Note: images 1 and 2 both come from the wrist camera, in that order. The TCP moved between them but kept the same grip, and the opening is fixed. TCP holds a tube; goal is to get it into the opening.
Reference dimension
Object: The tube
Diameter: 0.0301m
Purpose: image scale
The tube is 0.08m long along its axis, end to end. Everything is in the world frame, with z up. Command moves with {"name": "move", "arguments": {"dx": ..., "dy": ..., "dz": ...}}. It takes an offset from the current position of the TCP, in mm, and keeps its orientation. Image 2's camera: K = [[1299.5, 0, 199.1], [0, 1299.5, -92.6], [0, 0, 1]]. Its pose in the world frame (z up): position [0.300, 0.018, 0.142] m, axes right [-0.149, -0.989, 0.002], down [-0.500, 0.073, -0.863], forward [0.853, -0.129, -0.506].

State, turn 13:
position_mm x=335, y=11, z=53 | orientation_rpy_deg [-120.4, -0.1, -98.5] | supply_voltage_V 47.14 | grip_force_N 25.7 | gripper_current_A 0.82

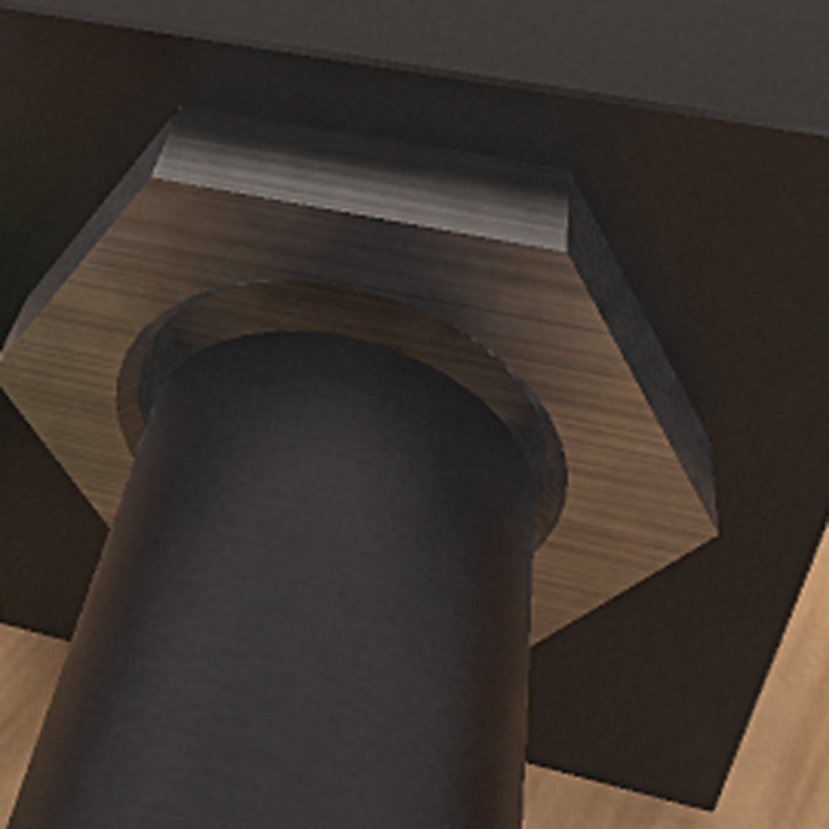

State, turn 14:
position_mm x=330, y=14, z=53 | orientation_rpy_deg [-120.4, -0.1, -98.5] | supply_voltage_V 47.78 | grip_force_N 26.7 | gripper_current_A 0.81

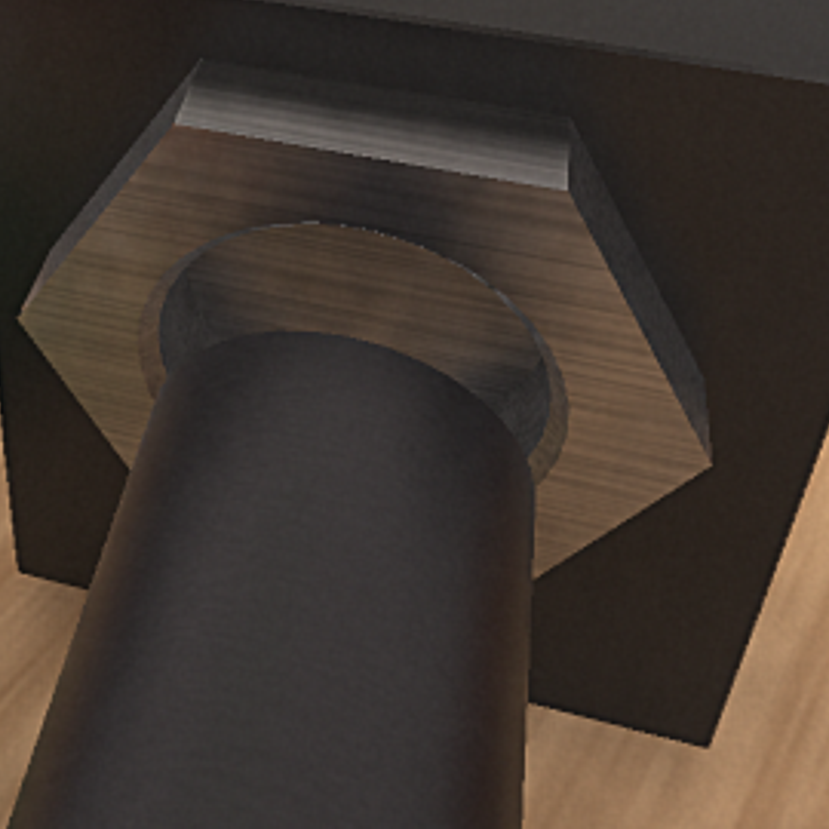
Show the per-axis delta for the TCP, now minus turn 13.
x=-5, y=3, z=0
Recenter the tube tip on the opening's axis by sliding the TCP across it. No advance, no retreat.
{"name": "move", "arguments": {"dx": 0, "dy": 1, "dz": 0}}
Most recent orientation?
[-120.4, -0.1, -98.5]
